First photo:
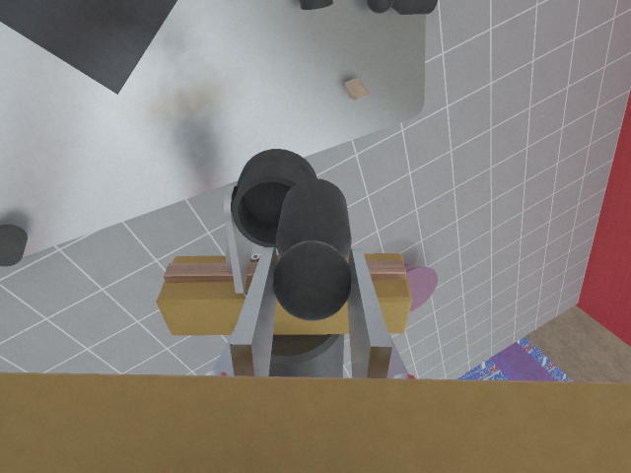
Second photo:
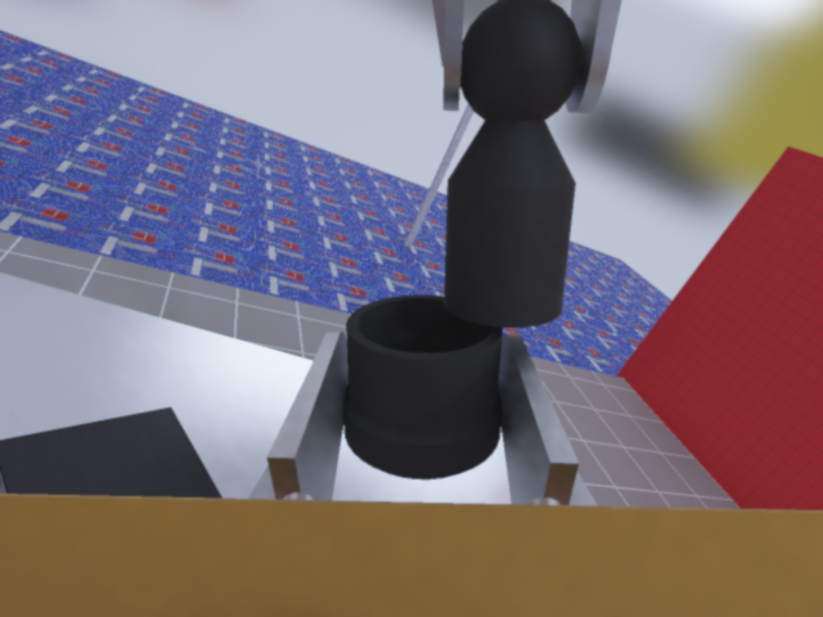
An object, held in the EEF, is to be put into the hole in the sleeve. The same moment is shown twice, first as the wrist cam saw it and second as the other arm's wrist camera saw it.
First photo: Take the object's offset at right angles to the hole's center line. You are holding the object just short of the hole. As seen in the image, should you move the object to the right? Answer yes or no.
No
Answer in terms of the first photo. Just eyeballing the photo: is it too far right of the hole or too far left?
It's too far right.
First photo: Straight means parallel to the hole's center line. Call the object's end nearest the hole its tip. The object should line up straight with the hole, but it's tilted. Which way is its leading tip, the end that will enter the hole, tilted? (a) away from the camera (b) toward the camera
a
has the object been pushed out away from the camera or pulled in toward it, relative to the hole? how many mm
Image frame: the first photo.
pulled in toward the camera, 6.4 mm
